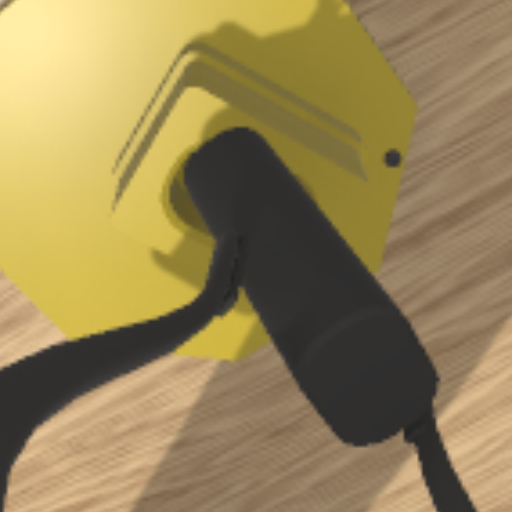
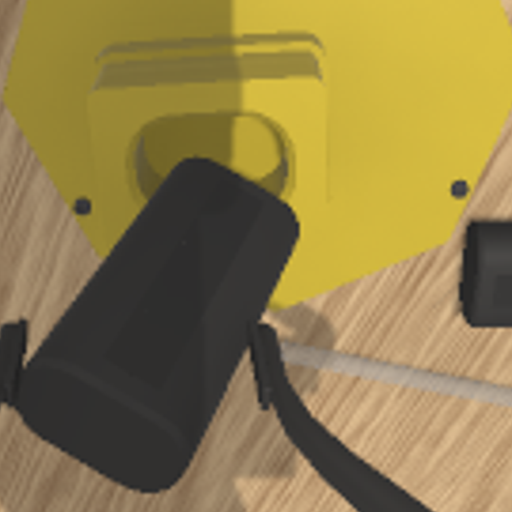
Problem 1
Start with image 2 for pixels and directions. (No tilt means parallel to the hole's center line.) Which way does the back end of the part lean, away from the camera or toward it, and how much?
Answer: Away from the camera, 7.3 degrees.
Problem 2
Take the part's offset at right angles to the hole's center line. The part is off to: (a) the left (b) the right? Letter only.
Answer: b
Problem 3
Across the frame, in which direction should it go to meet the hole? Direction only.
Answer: left
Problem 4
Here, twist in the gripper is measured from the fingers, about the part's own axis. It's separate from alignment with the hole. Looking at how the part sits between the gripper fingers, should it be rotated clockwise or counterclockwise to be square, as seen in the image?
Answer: Counterclockwise
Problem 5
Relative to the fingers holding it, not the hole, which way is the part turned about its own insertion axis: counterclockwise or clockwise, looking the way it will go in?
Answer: Clockwise
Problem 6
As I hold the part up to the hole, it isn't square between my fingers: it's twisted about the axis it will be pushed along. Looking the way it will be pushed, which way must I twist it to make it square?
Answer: Counterclockwise
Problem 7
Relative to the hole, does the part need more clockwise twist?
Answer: No.
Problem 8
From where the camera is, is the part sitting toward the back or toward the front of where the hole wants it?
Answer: back
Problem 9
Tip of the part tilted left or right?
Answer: Right
